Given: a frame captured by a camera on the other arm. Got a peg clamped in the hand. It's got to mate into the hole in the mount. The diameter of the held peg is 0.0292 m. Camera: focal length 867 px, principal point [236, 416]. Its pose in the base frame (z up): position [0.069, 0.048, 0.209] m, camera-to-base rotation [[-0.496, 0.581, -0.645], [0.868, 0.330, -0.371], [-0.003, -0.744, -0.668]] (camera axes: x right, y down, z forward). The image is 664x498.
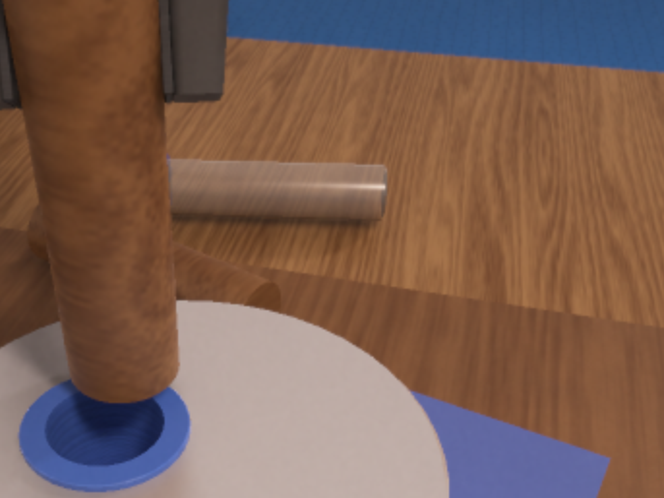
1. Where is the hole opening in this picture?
[105, 423]
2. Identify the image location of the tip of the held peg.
[124, 365]
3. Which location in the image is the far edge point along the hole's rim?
[100, 386]
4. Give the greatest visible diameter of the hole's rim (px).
120 px
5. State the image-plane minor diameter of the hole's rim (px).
79 px
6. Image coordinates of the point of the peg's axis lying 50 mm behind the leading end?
[104, 197]
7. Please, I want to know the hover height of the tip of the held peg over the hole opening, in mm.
5 mm
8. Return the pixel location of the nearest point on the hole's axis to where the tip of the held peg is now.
[103, 409]
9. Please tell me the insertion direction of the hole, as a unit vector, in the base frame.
[0.00, 0.00, -1.00]
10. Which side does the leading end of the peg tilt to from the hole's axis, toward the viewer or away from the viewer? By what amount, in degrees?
Away, 3°
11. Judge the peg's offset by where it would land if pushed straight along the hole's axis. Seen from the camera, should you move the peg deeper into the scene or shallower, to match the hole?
Shallower
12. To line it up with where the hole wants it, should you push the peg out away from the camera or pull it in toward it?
Pull in
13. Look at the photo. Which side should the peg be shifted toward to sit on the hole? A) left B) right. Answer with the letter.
A
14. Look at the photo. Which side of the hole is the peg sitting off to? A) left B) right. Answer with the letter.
B
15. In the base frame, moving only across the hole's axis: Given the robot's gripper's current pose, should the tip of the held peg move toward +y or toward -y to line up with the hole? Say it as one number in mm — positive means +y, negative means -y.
6
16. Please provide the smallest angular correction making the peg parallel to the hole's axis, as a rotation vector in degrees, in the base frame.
[2, -2, 0]
